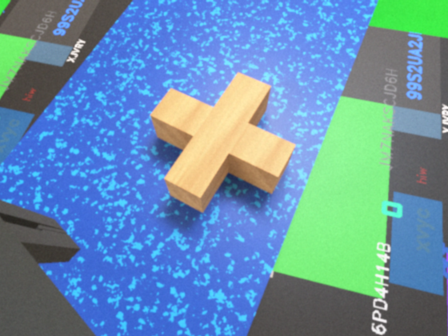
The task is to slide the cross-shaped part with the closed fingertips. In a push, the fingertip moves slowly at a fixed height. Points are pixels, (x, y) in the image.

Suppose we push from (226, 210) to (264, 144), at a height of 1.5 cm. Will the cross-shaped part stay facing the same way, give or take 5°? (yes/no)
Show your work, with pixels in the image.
In the image, it goes mostly up.
The center of mass is at (220, 140).
The push's line passes right of the center of mass.
Pushing up, right of the center of mass, turns it counterclockwise.
Answer: no
